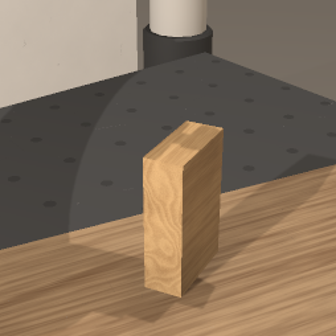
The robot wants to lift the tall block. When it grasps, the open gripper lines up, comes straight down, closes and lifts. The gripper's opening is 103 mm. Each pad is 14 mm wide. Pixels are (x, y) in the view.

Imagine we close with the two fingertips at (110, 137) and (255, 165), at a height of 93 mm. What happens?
It's held firmly, and lifts cleanly.
